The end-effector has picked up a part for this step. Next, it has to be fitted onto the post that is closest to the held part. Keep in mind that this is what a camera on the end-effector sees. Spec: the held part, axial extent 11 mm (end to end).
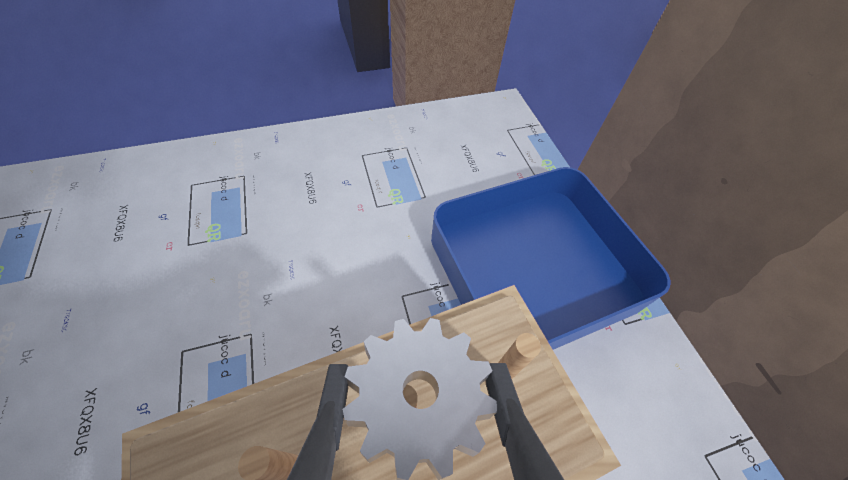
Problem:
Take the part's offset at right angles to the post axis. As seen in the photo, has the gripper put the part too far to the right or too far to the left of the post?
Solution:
It has put it too far to the right.
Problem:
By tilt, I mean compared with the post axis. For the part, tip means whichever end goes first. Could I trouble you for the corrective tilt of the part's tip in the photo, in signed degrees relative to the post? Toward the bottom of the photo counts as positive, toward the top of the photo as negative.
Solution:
-3°
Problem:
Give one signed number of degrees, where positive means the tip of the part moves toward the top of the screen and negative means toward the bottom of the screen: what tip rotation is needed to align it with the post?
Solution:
3
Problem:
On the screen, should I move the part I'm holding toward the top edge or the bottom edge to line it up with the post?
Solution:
top
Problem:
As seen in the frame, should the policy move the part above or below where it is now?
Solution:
Above
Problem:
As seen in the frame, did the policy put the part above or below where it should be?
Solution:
Below
